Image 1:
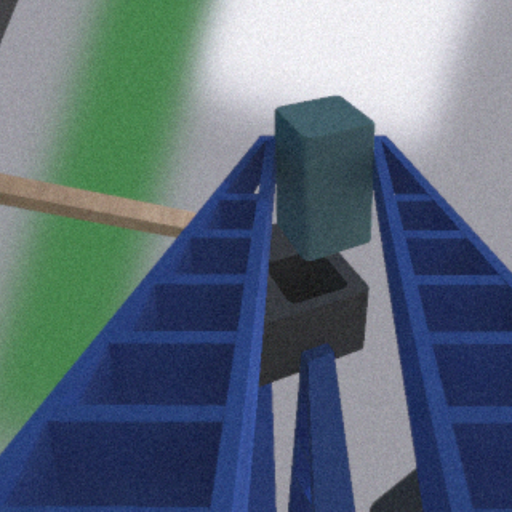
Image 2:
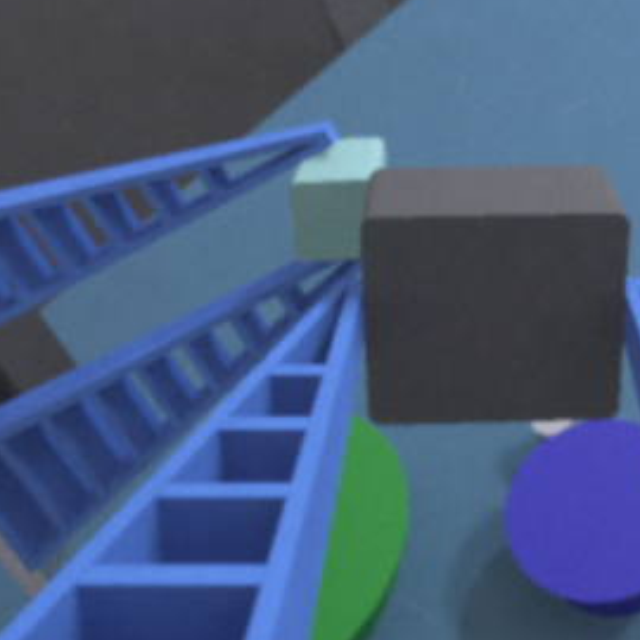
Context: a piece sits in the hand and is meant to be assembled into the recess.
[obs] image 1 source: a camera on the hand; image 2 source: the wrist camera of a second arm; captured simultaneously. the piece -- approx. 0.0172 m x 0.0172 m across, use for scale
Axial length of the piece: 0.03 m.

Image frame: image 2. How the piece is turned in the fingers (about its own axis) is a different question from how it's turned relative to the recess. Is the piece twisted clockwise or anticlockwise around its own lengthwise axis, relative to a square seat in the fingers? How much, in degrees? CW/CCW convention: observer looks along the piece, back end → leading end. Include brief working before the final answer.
Across its leading end, its midline runs from (293, 222) to (376, 218)
Square in the fingers, that would run from (299, 239) to (371, 202)
So it's rolled about 26° anticlockwise
So: Anticlockwise, 26 degrees
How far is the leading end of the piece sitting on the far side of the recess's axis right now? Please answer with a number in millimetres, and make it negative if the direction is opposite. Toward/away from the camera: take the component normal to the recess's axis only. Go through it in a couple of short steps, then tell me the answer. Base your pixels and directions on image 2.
Image 2: leading end at (335, 220), recess at (447, 245)
Image 1: leading end at (322, 231), recess at (305, 275)
Let g be the gap along the axis, d the offset away from image 2's camera, and s the offset to the right in image 2
s ≈ -20.5 mm
In image 2 it looks 5.7 mm out along the axis: 0.43 g - 0.89 d - 0.14 s = 5.7
In image 1 it looks 9.6 mm out along the axis: 0.79 g - 0.37 d + 0.49 s = 9.6
Solving: g = 30.2 mm, d = 11.4 mm
So: 11.4
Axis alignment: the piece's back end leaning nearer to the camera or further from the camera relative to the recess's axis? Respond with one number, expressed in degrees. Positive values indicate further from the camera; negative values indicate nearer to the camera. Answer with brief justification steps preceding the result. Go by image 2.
Leading end at (335, 220)
20 mm back along its center line: (344, 188)
If it were straight, that would be at (344, 183)
The difference has a component of 5.0 px further from the camera
At about 4.25 px/mm, that's 5.0 / 4.25 = 1.2 mm
Its back end leans asin(1.2 / 20) = 3° that way, so its leading end points nearer to the camera
So: 3
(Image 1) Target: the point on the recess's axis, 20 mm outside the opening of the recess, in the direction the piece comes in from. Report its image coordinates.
(309, 212)
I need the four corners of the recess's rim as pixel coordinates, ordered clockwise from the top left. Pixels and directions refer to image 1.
(262, 264), (318, 248), (350, 286), (290, 305)
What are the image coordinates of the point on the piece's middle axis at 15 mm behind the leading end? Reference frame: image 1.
(323, 174)
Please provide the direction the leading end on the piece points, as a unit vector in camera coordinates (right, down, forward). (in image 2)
[0.04, 0.27, -0.96]
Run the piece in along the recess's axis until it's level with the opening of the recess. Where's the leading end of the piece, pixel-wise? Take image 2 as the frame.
(318, 293)
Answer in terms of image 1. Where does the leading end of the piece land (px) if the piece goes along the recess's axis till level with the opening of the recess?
(315, 337)
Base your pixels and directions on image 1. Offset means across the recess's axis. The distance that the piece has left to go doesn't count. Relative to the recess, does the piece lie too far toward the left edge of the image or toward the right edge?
It lies too far toward the right edge.
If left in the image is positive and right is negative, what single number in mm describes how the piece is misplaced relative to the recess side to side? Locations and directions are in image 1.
-3.6 mm
